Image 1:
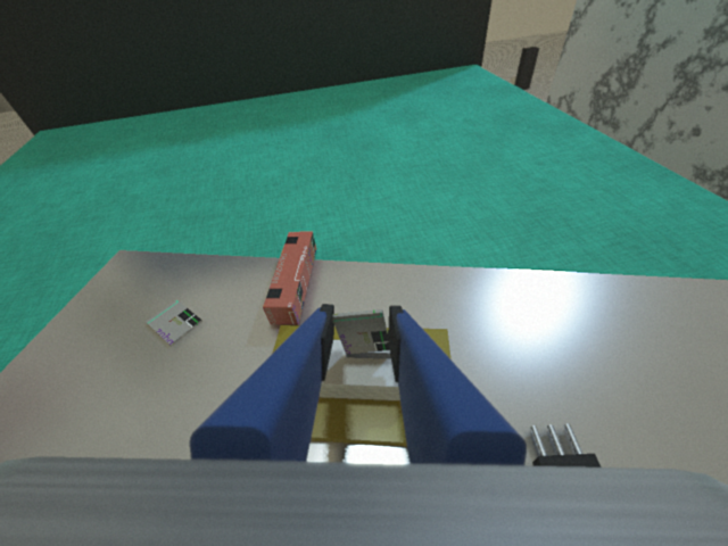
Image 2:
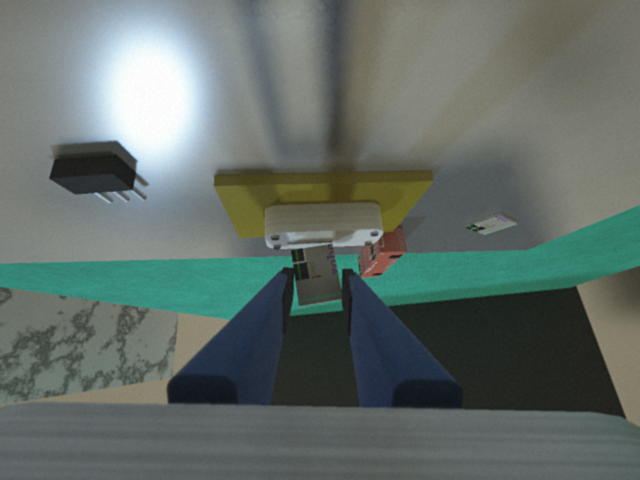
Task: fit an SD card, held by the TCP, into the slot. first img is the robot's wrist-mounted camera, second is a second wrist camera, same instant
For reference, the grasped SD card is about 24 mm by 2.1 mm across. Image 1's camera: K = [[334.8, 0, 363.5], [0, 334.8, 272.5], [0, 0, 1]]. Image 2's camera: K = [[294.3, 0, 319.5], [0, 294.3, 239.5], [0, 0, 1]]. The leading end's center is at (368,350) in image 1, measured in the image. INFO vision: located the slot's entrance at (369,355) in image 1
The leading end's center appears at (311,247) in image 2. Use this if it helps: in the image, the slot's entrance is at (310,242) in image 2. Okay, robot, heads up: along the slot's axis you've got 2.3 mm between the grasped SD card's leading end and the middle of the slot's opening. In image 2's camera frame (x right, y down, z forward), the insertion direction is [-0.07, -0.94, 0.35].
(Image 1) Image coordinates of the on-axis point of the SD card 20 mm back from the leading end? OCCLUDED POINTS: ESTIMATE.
(361,328)
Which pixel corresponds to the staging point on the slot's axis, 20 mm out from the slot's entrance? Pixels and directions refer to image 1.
(367,333)
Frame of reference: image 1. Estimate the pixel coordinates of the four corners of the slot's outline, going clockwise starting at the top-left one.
(346,351), (394,353), (393,359), (345,357)
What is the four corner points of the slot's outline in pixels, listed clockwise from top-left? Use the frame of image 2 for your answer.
(287,242), (332,240), (331,242), (287,244)
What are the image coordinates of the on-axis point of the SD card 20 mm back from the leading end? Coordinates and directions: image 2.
(317,281)
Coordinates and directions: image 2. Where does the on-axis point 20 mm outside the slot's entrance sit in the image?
(312,276)
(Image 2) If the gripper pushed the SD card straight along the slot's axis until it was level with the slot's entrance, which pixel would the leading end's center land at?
(311,243)
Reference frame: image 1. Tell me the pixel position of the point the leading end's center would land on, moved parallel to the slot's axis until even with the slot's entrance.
(368,353)
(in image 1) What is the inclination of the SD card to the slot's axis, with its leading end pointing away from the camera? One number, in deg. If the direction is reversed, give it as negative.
-1
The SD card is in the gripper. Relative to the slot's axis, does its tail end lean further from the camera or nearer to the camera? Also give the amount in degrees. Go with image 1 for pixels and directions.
1 deg further
